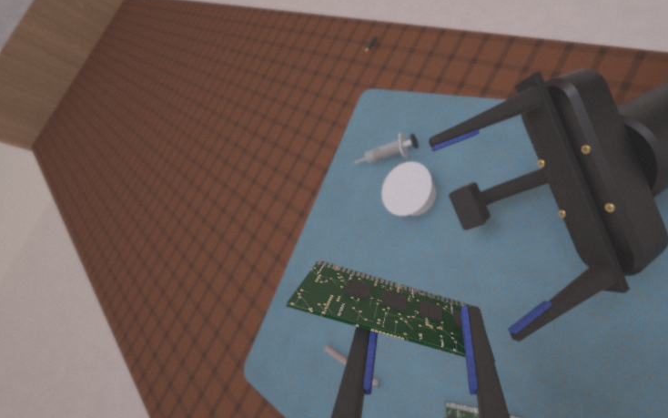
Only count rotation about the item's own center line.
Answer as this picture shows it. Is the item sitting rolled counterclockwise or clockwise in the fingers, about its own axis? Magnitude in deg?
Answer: 18° clockwise
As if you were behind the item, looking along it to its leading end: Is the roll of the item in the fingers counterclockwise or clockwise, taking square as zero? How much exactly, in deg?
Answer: 18° clockwise
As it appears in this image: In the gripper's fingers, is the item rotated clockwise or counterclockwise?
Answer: clockwise
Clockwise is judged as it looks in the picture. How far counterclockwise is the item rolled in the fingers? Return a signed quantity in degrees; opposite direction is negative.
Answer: -18
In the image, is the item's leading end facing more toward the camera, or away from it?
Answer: away
